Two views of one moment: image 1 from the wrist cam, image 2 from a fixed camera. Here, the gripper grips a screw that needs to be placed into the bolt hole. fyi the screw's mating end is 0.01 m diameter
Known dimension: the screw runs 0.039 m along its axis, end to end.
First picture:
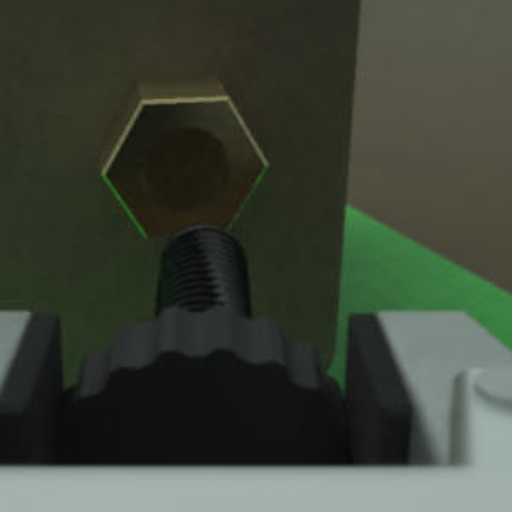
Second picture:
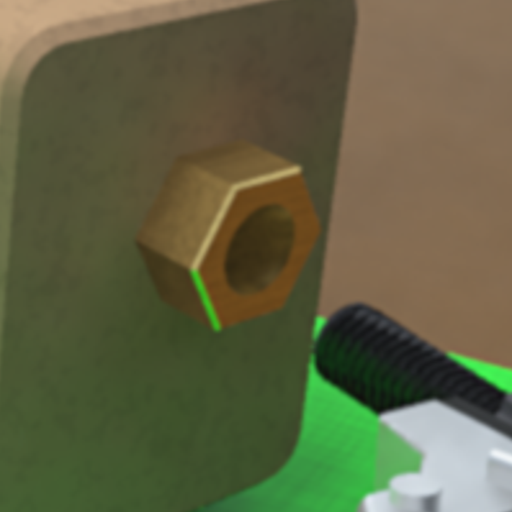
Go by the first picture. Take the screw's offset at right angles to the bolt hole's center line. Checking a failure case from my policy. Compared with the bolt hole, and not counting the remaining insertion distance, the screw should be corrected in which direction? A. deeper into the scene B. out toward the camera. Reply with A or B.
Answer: B
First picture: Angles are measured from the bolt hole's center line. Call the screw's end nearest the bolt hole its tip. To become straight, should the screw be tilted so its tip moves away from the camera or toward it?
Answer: It should be tilted so its tip moves toward the camera.
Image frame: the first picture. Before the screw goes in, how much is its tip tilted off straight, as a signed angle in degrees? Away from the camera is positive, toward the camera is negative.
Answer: +3°
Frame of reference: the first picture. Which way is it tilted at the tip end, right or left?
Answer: right
